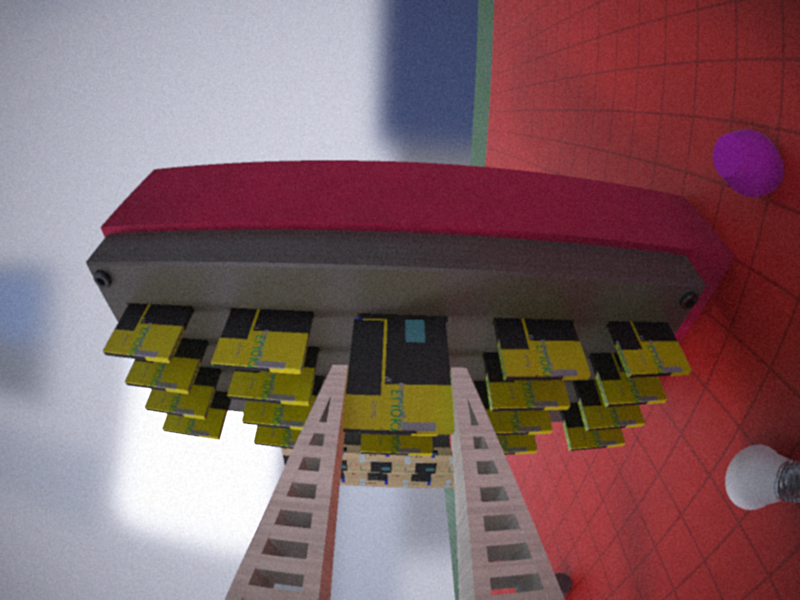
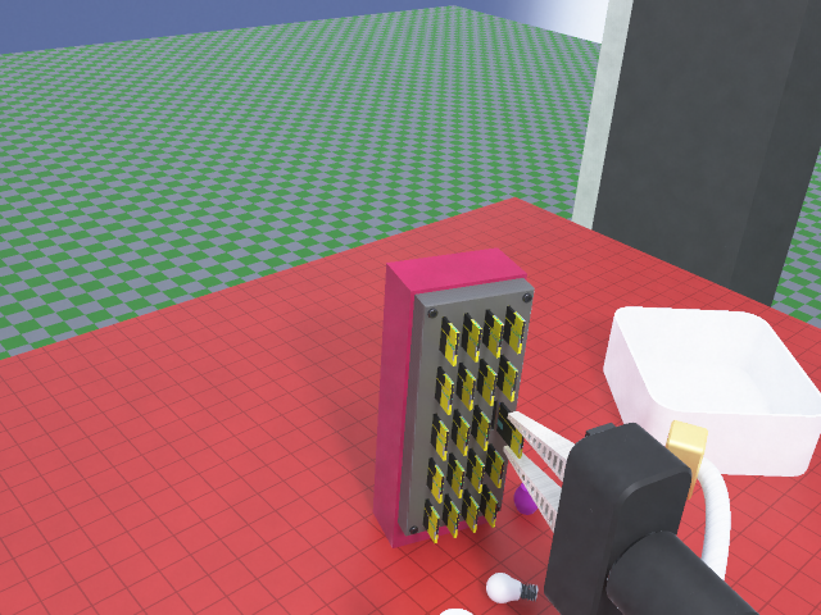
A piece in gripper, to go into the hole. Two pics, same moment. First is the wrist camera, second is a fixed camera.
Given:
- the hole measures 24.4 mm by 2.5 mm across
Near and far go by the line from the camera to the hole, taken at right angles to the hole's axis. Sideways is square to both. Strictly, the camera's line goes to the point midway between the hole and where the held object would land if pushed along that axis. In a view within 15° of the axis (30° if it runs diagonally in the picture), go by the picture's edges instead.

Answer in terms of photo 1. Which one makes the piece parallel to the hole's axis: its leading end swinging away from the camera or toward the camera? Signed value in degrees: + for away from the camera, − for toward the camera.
+1
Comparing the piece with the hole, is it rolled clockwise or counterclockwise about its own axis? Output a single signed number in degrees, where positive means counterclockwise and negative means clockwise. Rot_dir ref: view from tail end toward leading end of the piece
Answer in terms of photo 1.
+1
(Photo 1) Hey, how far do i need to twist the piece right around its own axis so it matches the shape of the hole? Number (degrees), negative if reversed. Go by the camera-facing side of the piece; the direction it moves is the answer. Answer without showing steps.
+1
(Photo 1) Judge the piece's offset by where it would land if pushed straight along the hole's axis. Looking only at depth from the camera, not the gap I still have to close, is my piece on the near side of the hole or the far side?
It's on the near side.
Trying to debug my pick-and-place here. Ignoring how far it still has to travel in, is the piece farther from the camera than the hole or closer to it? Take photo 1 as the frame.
Closer
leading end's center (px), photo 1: (399, 321)
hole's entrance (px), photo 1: (404, 318)
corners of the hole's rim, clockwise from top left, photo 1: (359, 314), (449, 317), (448, 323), (359, 320)
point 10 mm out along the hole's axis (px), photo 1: (404, 347)
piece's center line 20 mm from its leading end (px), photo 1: (399, 385)
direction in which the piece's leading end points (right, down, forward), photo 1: [0.03, -0.71, 0.71]
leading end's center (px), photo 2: (499, 416)
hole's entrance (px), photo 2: (494, 415)
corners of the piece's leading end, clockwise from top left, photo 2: (499, 402), (502, 401), (499, 429), (496, 430)
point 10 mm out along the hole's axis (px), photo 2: (501, 424)
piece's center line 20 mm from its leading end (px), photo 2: (513, 433)
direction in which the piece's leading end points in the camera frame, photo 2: [-0.38, -0.48, 0.79]
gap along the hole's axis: 3.2 mm
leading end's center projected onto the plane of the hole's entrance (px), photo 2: (497, 413)
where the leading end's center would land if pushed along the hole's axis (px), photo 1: (400, 313)
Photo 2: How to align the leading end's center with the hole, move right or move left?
left
